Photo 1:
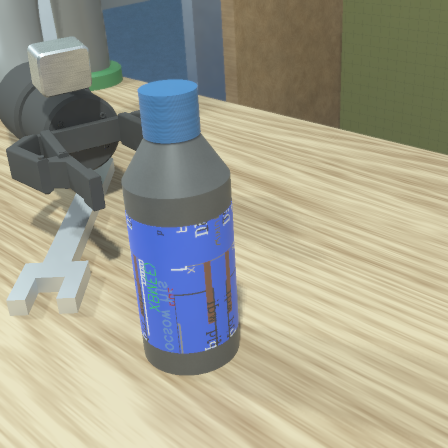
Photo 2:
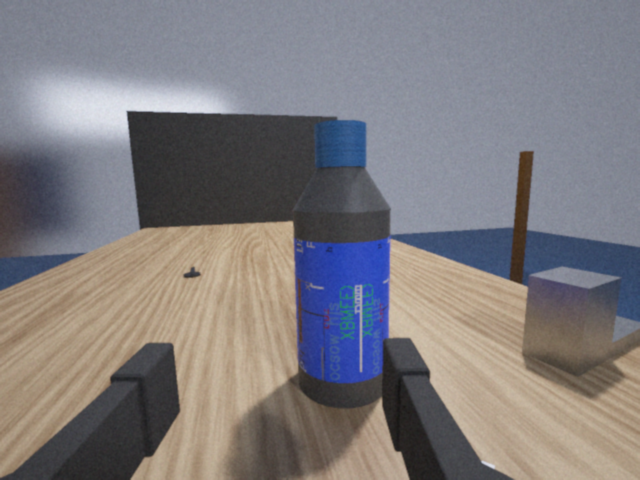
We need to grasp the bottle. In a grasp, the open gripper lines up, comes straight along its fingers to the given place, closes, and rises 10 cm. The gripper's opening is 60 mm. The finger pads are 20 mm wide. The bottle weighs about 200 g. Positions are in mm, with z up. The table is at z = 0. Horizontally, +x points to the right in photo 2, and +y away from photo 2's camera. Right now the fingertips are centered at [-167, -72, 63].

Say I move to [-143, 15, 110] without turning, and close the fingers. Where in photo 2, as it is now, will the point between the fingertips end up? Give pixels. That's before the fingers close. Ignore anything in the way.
[341, 198]

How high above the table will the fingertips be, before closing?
110 mm

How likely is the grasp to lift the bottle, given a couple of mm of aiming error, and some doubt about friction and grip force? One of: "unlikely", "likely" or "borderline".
likely

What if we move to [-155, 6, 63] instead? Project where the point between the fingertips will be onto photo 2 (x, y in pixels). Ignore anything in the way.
[319, 289]

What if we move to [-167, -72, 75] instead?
[278, 335]

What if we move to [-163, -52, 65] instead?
[296, 335]

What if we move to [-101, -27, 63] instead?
[446, 312]

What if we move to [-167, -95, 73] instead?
[265, 391]

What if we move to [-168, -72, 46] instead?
[279, 425]

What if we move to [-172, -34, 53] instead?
[280, 343]
